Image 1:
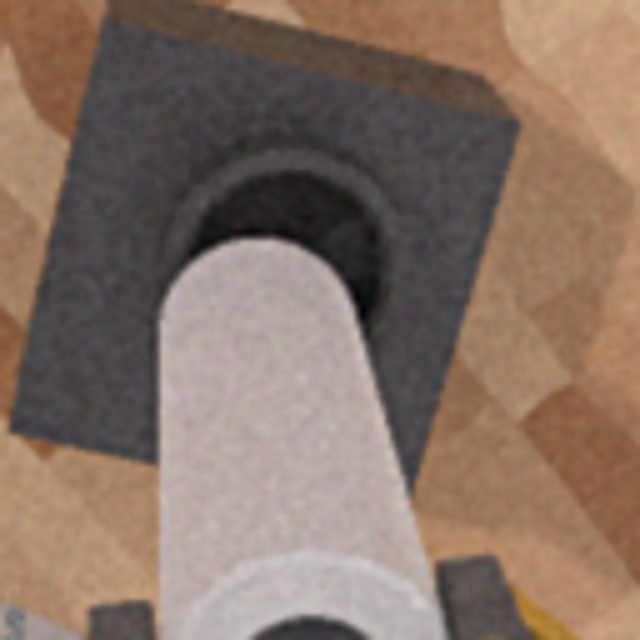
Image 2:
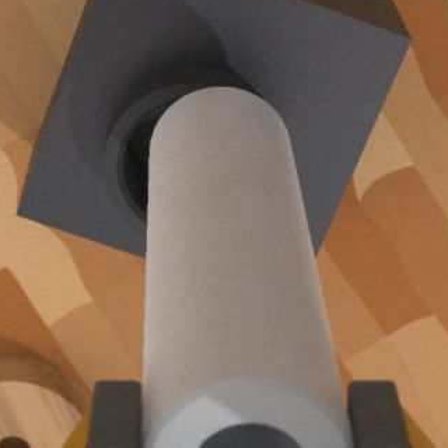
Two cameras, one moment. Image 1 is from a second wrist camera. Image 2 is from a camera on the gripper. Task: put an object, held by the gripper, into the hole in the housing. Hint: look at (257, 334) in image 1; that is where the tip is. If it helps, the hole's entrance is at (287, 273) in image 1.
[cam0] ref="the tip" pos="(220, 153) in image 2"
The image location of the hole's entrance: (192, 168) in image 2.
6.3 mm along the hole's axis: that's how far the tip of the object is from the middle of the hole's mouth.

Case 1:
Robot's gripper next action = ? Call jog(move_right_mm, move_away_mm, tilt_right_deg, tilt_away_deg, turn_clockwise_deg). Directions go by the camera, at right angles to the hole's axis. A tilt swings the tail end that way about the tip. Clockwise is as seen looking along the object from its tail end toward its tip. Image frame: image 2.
jog(-4.8, 5.2, -1, 0, 0)
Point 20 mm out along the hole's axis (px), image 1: (298, 322)
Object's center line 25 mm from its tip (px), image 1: (267, 402)
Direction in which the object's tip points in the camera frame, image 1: [-0.15, -0.31, 0.94]
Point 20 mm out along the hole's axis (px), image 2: (193, 215)
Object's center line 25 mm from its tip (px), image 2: (225, 214)
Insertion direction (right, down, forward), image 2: [-0.01, -0.32, 0.95]
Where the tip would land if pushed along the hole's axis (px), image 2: (219, 139)
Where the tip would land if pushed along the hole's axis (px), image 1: (255, 318)
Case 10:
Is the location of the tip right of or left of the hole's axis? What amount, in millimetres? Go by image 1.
5 mm left
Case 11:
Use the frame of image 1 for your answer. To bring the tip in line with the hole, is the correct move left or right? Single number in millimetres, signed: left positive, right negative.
-5
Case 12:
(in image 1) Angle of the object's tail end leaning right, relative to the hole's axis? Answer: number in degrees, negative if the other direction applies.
0
